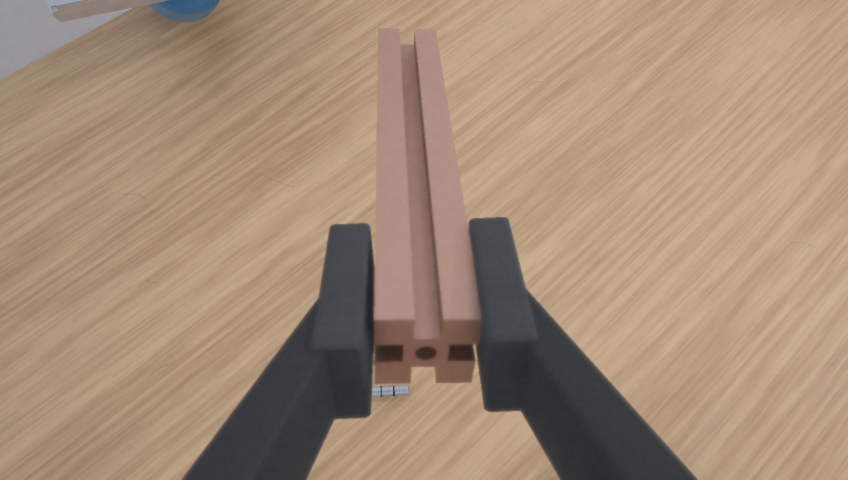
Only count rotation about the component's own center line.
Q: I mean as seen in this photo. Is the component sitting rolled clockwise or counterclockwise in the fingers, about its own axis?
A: clockwise
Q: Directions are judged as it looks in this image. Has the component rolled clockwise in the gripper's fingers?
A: yes
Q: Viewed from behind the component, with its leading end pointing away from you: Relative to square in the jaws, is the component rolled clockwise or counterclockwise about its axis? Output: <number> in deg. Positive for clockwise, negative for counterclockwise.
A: 5
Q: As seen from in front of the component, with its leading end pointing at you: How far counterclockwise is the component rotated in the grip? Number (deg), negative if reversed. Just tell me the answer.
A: 5
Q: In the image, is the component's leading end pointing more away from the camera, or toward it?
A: away
